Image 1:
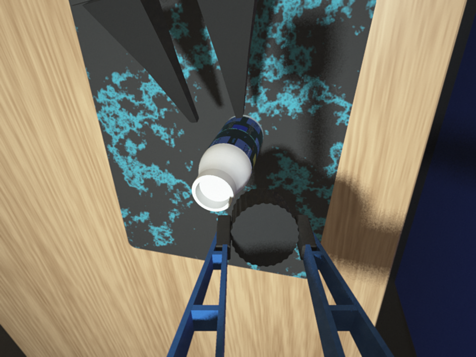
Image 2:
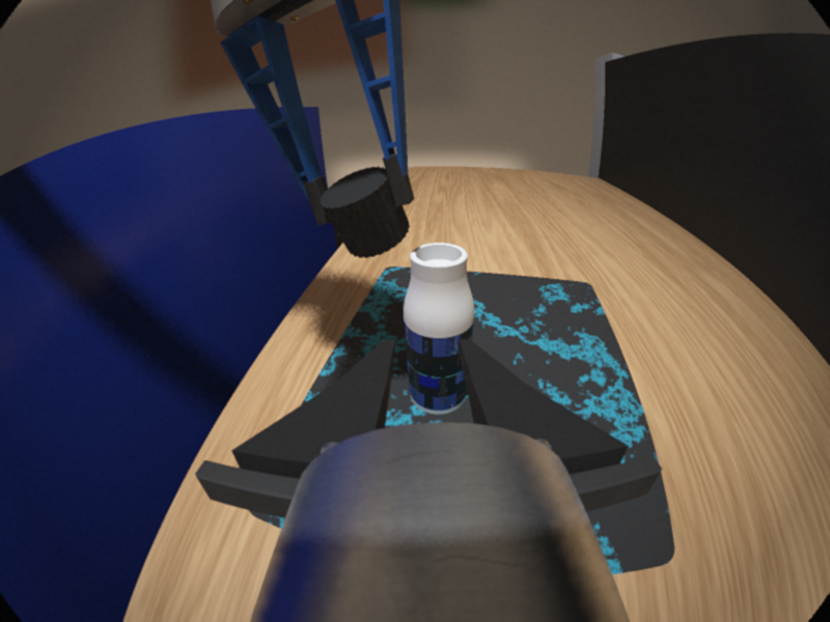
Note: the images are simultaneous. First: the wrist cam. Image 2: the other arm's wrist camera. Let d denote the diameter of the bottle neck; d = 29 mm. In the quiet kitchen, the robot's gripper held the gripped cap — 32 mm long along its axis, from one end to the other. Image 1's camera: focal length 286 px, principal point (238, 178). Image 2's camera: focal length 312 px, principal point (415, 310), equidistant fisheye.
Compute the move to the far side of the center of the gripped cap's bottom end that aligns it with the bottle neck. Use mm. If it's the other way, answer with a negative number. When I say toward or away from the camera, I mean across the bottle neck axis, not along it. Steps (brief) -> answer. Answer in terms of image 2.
Image 2: leading end at (377, 234), bottle neck at (438, 253)
Image 1: leading end at (260, 215), bottle neck at (212, 194)
Let g be the gap along the axis, d the offset away from image 2's camera, and s the offset to the right in image 2
s ≈ -31.1 mm
In image 2 it looks 10.7 mm out along the axis: 0.91 g + 0.41 d + 0.04 s = 10.7
In image 1 it looks 33.2 mm across the axis (right is positive): 0.62 d - 0.78 s = 33.2
Solving: g = 6.6 mm, d = 14.4 mm
So: -14.4
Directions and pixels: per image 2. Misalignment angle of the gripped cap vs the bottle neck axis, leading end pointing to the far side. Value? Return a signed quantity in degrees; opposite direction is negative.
+16
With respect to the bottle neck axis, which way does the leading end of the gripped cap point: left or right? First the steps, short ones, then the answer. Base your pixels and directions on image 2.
Leading end at (377, 234)
30 mm back along its center line: (355, 188)
If it were straight, that would be at (372, 180)
The difference has a component of 16.3 px left
At about 2.01 px/mm, that's 16.3 / 2.01 = 8.1 mm
Its back end leans asin(8.1 / 30) = 16° that way, so its leading end points right
So: right
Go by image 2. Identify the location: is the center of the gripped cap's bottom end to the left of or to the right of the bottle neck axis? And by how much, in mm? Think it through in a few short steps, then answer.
Leading end at (377, 234), bottle neck at (438, 253)
Gap along the axis ≈ 6.9 mm
Pushed straight on, it lands at (378, 246)
Its miss has a component of 59.4 px left
Scale that way ≈ 1.91 px/mm
Offset = 59.4 / 1.91 = 31.1 mm
So: left, 31.1 mm
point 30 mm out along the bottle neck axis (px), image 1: (197, 223)
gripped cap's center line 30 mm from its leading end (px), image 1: (264, 234)
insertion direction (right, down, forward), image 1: [0.21, -0.51, 0.84]
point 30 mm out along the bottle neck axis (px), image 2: (438, 195)
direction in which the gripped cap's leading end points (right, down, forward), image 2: [0.30, 0.60, 0.74]
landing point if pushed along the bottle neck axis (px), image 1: (261, 208)
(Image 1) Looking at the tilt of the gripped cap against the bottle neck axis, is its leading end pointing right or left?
left
